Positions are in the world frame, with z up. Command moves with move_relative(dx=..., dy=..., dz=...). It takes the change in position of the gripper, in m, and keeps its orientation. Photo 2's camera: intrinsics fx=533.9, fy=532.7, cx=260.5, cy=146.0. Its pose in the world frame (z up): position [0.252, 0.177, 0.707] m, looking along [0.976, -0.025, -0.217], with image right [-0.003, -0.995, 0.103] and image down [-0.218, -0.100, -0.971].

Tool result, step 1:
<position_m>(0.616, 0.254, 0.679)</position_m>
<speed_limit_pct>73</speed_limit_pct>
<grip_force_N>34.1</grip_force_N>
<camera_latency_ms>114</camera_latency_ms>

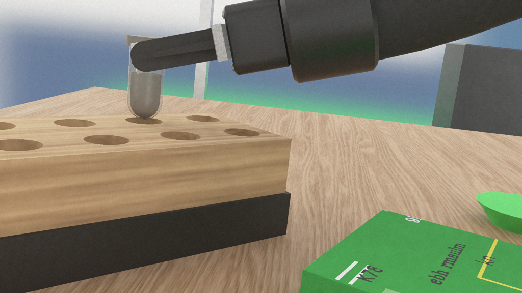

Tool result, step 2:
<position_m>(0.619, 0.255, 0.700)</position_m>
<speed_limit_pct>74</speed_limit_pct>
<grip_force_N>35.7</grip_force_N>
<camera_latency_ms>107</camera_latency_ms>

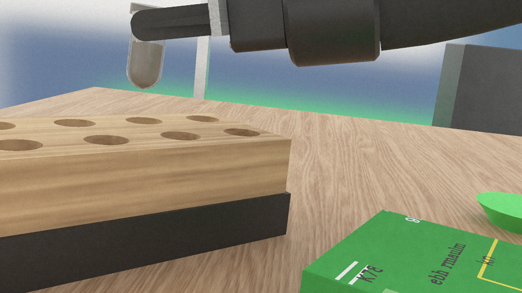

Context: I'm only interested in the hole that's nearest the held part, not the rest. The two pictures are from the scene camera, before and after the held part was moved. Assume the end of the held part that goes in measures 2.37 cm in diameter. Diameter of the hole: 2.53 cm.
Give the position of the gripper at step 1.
(0.616, 0.254, 0.679)
